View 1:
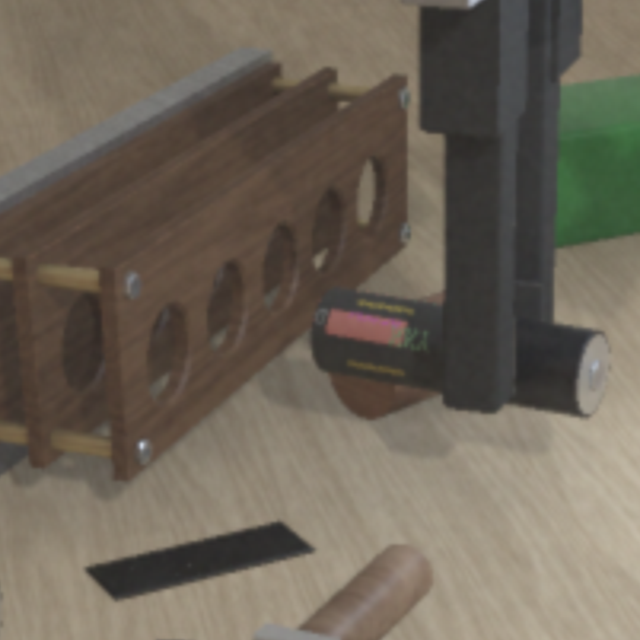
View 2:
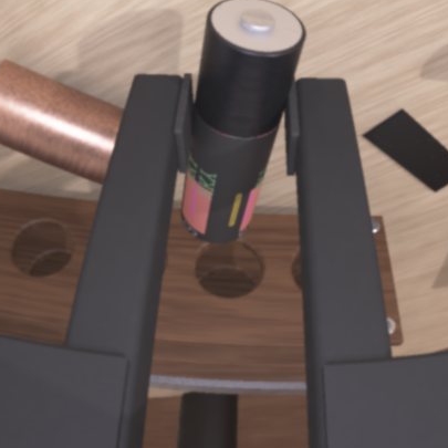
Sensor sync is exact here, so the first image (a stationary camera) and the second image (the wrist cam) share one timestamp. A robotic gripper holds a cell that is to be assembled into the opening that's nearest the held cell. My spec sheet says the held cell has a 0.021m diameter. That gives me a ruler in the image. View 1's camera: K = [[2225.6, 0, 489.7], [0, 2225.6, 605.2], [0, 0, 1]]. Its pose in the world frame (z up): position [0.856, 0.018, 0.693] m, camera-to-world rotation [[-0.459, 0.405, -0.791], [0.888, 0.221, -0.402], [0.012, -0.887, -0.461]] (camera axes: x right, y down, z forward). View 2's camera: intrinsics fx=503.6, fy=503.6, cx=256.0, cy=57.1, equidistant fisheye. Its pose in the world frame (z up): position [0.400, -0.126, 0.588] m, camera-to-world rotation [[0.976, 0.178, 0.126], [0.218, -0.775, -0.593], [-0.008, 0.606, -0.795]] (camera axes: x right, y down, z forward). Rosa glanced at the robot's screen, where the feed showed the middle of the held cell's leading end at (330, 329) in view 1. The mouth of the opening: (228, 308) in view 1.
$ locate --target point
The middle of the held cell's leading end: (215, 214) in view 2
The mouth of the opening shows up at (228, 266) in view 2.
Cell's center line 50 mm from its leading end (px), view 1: (515, 361)
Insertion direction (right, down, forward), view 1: [-0.95, -0.16, 0.28]
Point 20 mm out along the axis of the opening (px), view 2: (230, 234)
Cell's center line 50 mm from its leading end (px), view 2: (241, 94)
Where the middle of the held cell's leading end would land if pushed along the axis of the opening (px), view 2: (215, 255)
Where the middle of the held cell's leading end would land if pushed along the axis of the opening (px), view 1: (237, 317)
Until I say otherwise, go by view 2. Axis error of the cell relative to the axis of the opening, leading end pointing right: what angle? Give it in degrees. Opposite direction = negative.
-6
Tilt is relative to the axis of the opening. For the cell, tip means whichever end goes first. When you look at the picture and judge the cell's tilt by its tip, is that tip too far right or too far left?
The tip is too far left.
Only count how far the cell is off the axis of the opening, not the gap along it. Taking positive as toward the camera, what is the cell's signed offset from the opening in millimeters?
-3.9 mm
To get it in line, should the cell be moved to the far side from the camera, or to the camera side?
To the camera side, 3.9 mm.
